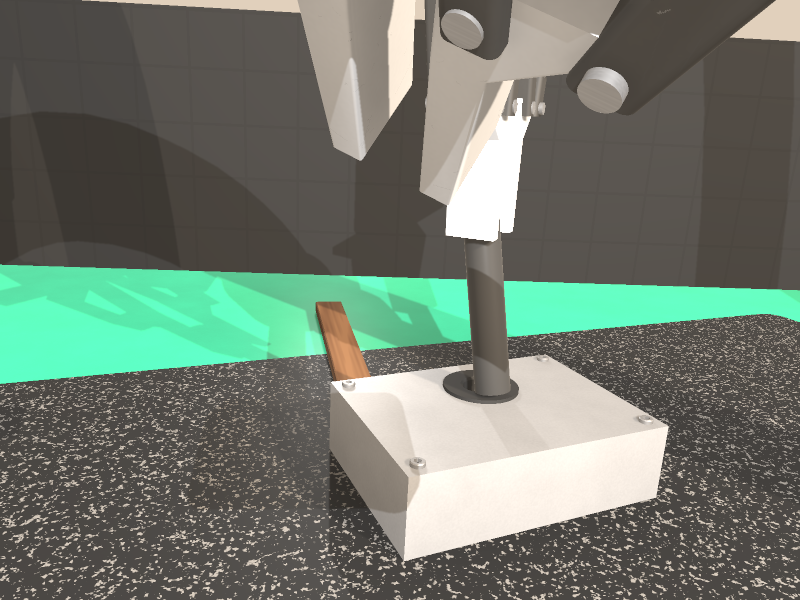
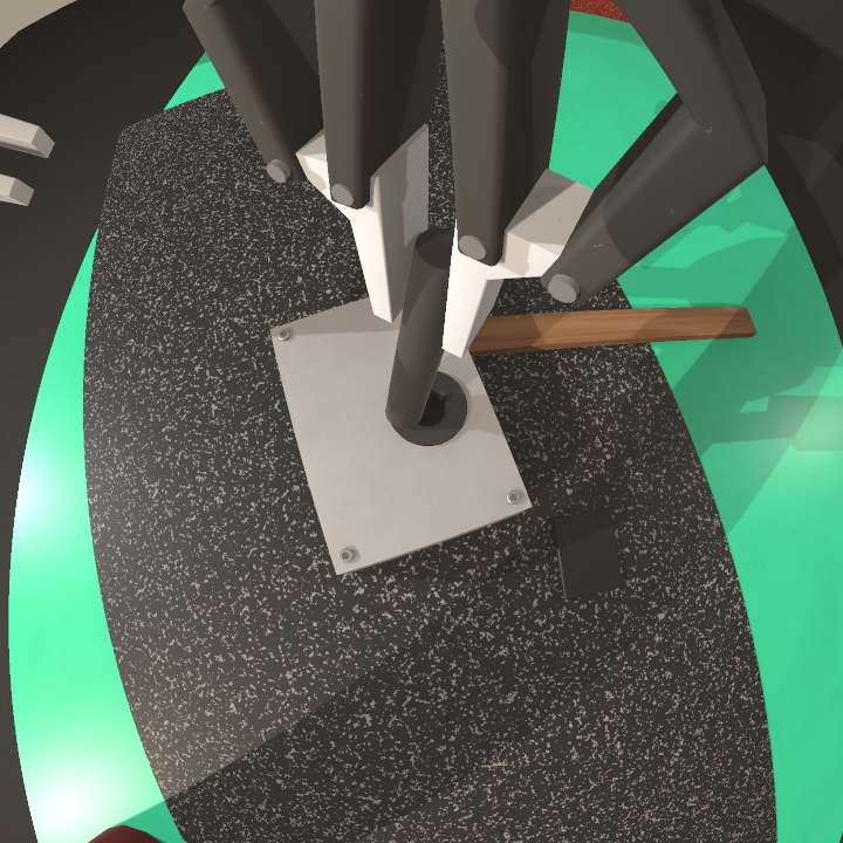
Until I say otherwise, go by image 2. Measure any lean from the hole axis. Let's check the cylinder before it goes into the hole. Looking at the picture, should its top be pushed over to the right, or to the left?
Left

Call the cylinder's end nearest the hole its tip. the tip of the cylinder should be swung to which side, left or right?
right

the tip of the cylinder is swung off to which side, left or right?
left

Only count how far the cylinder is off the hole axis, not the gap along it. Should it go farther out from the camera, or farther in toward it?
Farther out from the camera, 2.5 mm.

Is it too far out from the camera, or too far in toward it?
Too far in toward the camera, 2.5 mm.

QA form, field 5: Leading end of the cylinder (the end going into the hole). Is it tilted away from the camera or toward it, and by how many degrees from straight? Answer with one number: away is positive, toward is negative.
-7°

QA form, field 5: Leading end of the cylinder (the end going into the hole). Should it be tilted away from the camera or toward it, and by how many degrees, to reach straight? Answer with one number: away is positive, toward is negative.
7°

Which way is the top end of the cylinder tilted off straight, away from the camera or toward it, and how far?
Away from the camera, 7 degrees

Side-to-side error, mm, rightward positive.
-8.8 mm

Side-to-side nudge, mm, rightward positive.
8.8 mm
